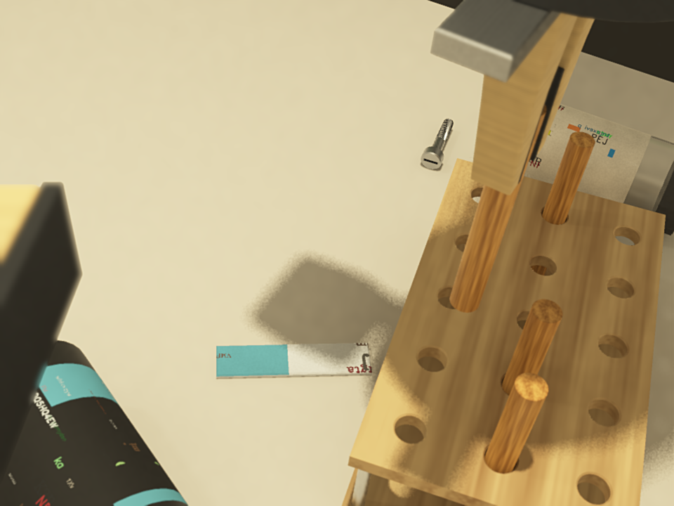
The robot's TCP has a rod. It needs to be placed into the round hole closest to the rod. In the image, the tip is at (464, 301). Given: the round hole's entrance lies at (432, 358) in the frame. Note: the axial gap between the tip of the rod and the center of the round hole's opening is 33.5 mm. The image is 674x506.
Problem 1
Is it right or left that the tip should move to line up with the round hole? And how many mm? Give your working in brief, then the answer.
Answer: Tip at (464, 301), round hole at (432, 358)
Gap along the axis ≈ 33.5 mm
Pushed straight in, it lands at (447, 359)
Its miss has a component of 14.4 px right
Scale that way ≈ 2.73 px/mm
Offset = 14.4 / 2.73 = 5.3 mm
=> left, 5.3 mm
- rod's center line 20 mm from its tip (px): (477, 261)
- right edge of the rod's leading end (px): (479, 305)
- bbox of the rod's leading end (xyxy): [449, 289, 479, 312]
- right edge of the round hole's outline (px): (447, 362)
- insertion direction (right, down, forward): [-0.08, 0.68, 0.73]
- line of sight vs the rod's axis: 43°
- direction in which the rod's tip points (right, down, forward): [-0.11, 0.69, 0.72]
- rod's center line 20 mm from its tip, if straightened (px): (476, 261)
